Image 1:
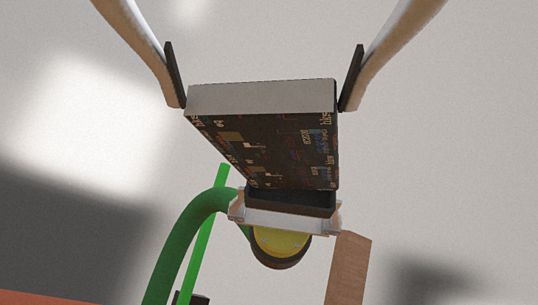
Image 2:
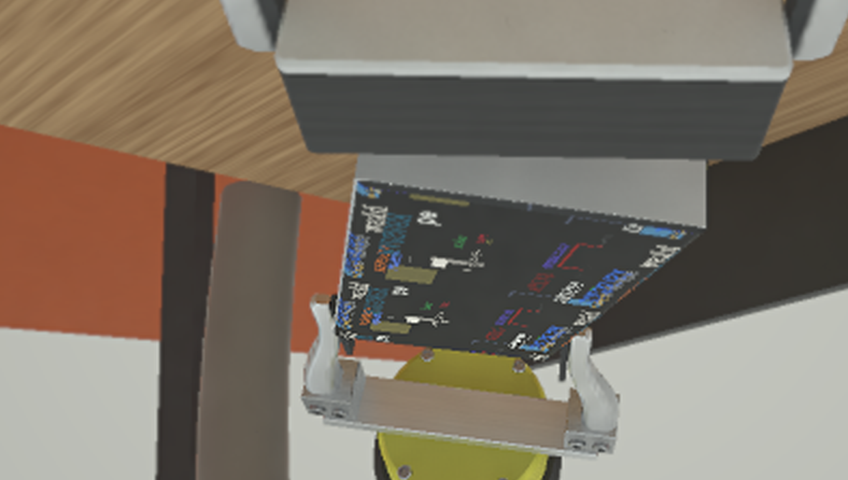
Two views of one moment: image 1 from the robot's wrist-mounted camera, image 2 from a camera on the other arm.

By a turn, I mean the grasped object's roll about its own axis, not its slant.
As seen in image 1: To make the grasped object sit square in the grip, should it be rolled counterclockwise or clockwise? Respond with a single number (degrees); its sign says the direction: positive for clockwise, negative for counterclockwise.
-3
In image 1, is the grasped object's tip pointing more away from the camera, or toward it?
away
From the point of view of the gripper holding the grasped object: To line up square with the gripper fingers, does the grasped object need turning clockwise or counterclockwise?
counterclockwise
